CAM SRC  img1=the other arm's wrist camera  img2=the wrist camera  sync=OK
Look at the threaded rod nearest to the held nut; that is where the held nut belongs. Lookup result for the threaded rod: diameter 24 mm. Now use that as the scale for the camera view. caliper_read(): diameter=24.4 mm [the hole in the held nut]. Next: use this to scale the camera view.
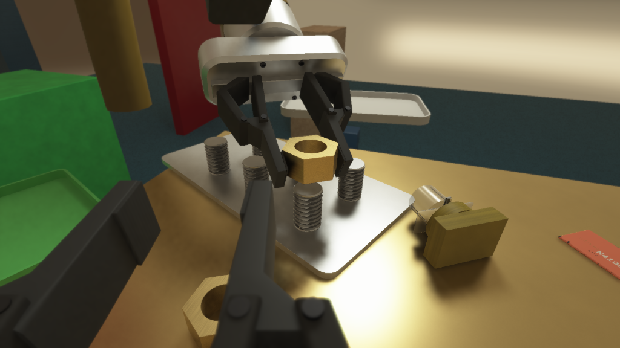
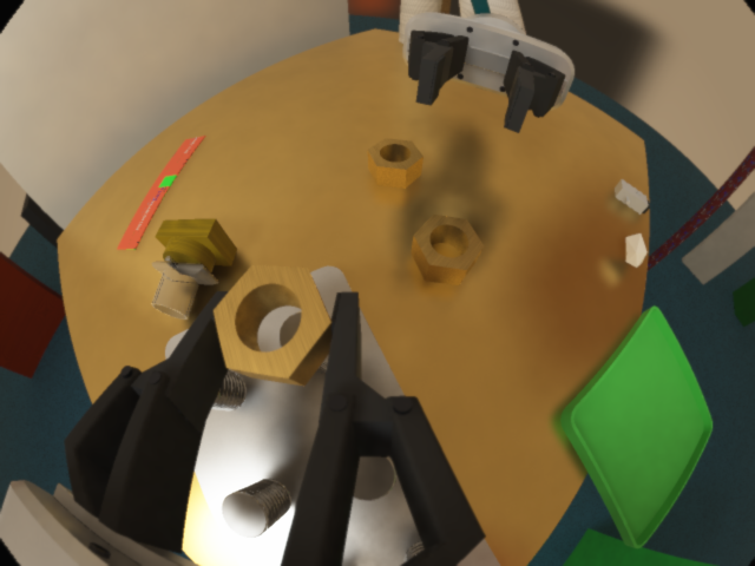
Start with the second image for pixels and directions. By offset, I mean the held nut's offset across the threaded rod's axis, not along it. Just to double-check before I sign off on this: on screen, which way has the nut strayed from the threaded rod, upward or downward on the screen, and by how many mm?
Downward, 4 mm
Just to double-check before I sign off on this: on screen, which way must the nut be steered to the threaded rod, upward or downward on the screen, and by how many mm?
Upward, 4 mm
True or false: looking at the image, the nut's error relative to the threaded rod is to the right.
False
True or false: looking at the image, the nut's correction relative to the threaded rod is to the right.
True
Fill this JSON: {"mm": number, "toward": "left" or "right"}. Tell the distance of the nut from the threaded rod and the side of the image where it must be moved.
{"mm": 3, "toward": "right"}
